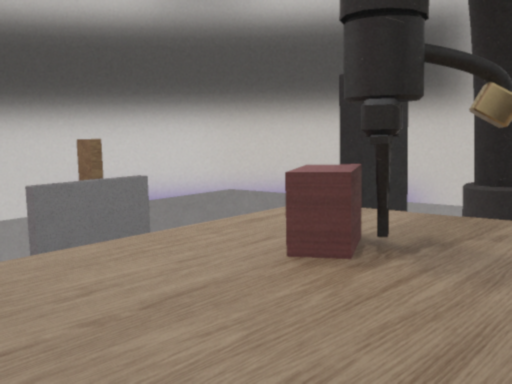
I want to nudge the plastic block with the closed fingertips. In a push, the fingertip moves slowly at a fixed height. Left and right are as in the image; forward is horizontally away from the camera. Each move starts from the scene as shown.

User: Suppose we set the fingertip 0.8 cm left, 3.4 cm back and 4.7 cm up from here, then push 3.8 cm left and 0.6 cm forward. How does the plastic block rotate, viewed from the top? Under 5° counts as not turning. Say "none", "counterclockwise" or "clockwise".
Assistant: clockwise

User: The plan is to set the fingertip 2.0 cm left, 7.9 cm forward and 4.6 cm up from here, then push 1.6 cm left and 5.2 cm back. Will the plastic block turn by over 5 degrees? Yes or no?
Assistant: No

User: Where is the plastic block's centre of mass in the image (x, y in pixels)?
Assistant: [326, 207]

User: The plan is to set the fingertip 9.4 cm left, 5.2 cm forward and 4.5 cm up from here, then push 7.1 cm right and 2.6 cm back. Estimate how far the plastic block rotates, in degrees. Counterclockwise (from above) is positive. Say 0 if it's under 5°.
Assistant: -40

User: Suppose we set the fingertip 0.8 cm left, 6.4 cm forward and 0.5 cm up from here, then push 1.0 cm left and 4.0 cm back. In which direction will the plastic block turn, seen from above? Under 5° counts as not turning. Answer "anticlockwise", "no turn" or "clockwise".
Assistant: clockwise

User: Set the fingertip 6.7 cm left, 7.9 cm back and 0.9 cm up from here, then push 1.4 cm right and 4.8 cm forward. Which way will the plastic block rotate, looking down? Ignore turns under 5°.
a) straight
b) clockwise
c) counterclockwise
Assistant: a

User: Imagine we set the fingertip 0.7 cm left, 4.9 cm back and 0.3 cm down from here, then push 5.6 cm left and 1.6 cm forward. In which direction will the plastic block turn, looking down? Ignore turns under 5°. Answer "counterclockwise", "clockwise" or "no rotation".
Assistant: clockwise

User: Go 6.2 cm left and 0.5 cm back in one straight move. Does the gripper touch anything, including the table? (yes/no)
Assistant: yes

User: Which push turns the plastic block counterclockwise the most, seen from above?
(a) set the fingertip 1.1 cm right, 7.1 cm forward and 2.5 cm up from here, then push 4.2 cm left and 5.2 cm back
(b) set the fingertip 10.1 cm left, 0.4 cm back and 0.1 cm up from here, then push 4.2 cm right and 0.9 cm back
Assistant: (b)

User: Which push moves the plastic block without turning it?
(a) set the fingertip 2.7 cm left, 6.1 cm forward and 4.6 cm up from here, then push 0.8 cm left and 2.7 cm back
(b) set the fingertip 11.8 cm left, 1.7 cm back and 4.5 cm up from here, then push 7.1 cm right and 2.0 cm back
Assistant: (a)

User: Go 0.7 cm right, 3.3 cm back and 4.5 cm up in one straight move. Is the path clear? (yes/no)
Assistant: yes
